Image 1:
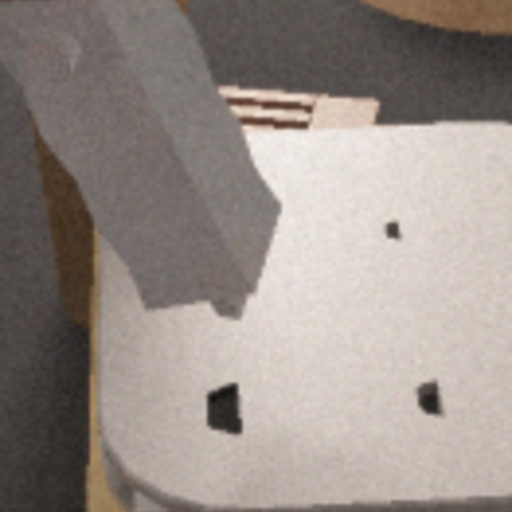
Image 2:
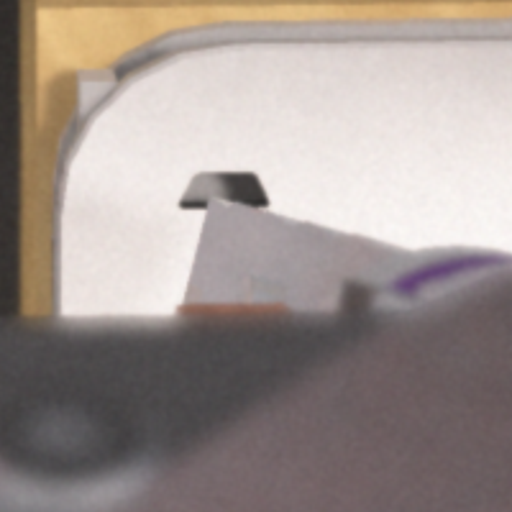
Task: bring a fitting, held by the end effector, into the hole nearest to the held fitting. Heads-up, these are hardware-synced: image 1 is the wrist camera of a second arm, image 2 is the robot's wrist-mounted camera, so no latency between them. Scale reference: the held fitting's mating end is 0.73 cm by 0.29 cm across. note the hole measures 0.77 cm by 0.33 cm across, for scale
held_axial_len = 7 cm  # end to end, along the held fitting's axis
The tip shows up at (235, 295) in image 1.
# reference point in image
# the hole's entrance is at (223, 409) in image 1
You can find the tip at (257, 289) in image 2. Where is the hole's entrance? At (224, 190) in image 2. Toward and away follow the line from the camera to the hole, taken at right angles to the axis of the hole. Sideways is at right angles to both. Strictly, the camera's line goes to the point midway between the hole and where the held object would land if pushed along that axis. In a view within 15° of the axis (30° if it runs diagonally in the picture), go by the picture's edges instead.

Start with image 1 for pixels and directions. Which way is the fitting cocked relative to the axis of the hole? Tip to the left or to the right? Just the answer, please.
Right

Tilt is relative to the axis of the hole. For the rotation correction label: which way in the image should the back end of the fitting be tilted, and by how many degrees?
Right, 21.6°

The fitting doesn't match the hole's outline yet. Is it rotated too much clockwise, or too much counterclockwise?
It's rotated too much clockwise.

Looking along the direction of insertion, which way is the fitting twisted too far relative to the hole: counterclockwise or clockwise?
clockwise

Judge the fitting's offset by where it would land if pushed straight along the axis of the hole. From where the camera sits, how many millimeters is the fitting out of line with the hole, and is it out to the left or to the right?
1 mm, to the right

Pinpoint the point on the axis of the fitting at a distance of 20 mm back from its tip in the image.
(144, 129)

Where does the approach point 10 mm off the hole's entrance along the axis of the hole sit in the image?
(220, 331)

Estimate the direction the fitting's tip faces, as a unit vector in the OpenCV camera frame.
[0.41, 0.71, 0.57]

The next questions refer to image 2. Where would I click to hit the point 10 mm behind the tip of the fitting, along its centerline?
(286, 304)

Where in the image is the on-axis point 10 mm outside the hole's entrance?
(247, 245)

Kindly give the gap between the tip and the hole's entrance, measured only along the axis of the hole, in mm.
14

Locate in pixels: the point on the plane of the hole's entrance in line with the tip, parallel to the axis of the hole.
(224, 207)

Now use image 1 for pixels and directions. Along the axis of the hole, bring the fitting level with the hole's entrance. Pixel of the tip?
(239, 408)

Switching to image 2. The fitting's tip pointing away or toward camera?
away
